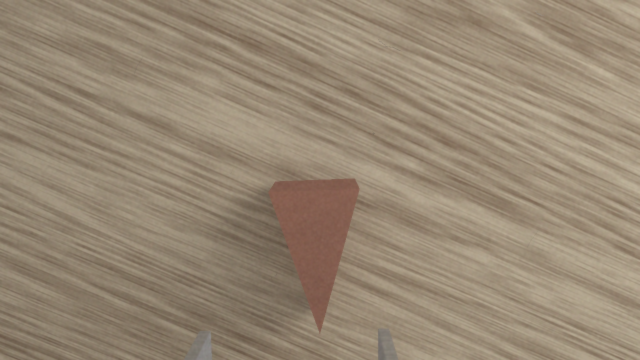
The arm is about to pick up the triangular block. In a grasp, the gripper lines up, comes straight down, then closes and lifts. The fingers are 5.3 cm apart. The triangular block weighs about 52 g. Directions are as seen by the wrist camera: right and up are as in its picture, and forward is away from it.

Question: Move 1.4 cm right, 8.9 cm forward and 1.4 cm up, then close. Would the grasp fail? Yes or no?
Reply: No
